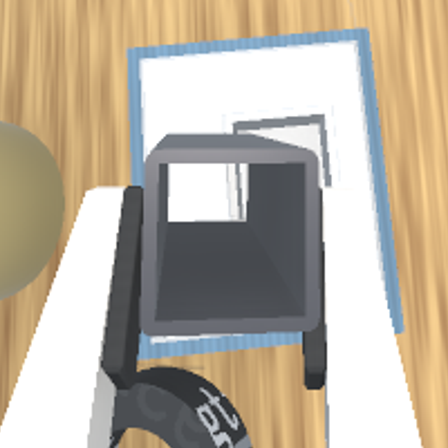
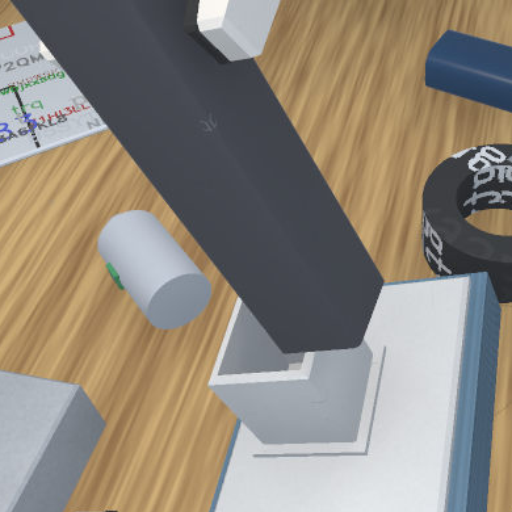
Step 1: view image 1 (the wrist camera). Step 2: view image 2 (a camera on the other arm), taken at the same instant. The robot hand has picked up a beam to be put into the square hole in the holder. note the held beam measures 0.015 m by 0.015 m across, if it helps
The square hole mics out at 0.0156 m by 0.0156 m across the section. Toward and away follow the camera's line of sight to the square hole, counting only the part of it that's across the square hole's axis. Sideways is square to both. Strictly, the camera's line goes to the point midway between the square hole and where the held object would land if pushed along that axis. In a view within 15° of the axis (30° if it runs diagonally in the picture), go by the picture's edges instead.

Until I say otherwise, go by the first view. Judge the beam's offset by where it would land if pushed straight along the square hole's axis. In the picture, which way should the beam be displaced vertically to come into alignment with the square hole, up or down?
Up
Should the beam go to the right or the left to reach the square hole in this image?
The right
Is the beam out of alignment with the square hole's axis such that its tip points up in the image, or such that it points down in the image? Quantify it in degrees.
Up, 5 degrees
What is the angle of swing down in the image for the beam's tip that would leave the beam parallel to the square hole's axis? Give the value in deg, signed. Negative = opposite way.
5
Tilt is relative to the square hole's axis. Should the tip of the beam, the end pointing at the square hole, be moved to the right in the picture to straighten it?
Yes
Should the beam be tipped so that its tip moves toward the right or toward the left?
Its tip should move toward the right.
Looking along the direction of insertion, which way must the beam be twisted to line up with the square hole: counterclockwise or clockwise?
counterclockwise
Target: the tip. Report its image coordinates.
(208, 180)
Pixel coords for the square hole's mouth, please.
(282, 165)
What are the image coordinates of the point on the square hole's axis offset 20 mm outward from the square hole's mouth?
(283, 159)
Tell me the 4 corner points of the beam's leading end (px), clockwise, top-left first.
(162, 133), (254, 132), (254, 227), (160, 229)
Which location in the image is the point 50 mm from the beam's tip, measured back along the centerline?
(223, 217)
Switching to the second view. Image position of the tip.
(333, 315)
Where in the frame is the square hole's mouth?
(269, 333)
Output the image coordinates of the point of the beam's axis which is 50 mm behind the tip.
(147, 40)
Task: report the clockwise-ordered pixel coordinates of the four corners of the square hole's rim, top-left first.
(241, 301), (320, 293), (300, 369), (217, 375)
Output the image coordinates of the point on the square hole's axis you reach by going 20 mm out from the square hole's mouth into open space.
(209, 255)
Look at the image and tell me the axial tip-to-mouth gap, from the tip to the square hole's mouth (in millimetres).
1.6 mm
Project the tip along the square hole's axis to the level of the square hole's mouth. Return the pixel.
(336, 321)
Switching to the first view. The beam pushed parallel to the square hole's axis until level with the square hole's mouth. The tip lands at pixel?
(209, 180)
